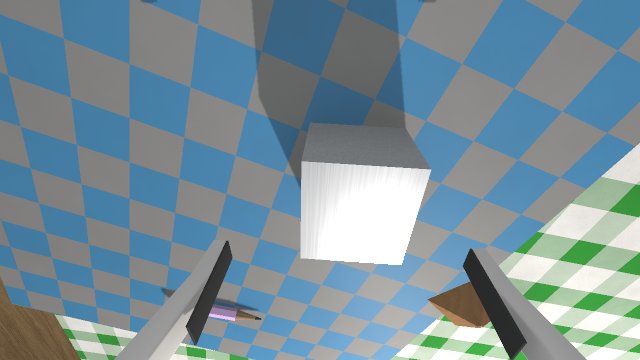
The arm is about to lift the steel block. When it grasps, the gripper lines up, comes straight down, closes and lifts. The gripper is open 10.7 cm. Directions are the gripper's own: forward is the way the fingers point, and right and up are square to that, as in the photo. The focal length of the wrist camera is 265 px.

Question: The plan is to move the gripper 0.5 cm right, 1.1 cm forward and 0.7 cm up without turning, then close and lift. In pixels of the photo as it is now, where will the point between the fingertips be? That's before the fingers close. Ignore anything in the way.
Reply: (356, 225)

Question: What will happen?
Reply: The fingers miss it, and close on air.
